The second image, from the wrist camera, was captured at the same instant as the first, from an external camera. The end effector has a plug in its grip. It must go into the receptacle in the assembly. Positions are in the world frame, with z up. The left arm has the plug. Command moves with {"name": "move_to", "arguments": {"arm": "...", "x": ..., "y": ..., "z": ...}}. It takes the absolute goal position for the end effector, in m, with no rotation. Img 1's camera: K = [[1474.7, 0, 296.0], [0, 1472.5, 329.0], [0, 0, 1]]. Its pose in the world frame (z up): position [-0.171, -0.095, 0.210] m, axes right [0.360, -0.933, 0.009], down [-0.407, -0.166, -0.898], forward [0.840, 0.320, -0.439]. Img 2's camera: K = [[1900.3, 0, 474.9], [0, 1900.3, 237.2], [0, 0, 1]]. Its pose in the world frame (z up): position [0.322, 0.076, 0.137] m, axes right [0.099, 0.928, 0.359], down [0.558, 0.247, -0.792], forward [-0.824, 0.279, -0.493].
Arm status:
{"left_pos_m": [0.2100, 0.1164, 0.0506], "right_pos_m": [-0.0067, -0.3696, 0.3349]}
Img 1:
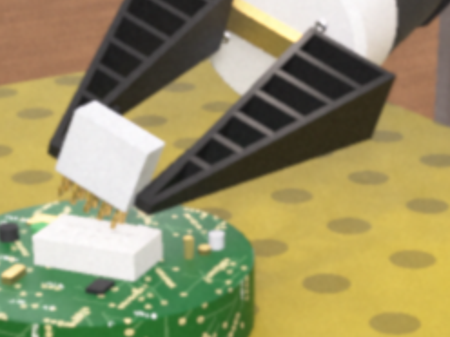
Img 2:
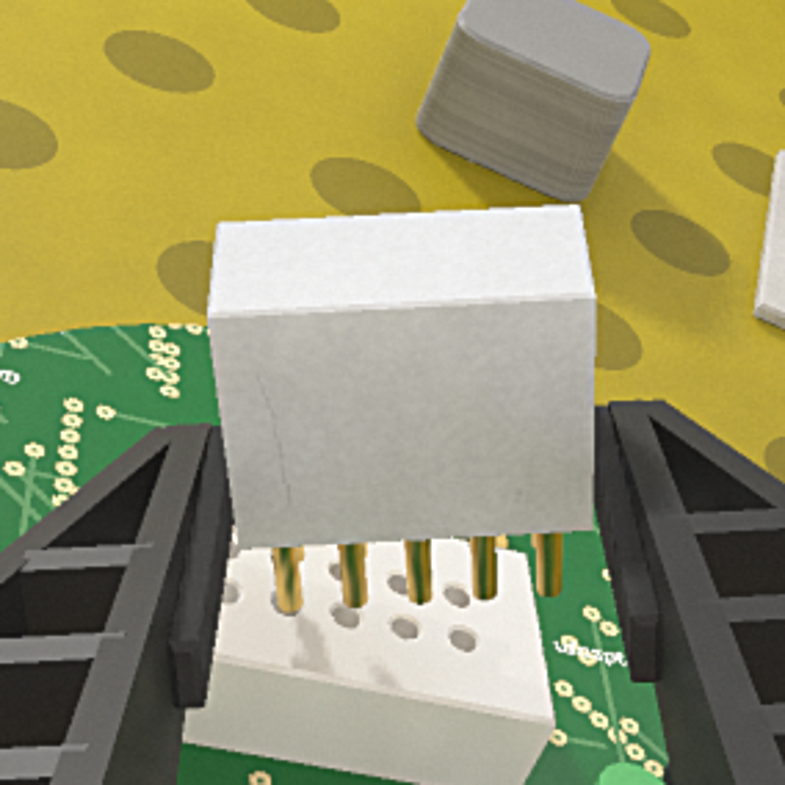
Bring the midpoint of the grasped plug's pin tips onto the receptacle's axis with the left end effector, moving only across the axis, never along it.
{"name": "move_to", "arguments": {"arm": "left", "x": 0.2070, "y": 0.1126, "z": 0.0506}}
